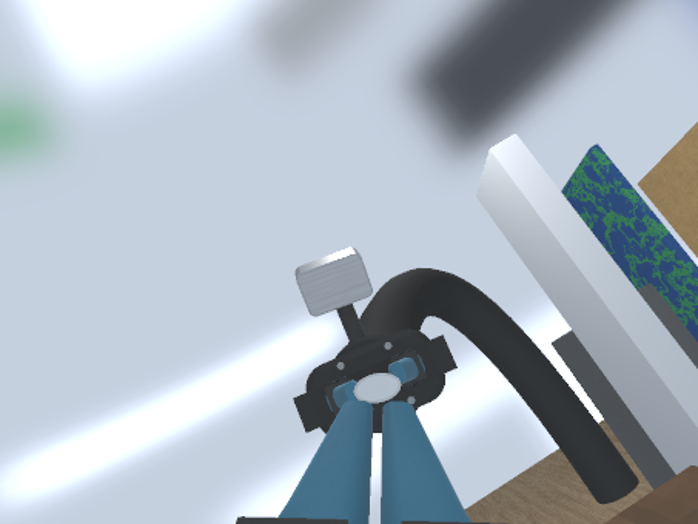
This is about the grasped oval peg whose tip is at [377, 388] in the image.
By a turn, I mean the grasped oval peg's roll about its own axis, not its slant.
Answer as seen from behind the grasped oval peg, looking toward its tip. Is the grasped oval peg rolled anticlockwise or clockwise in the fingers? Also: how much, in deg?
Anticlockwise, 11°
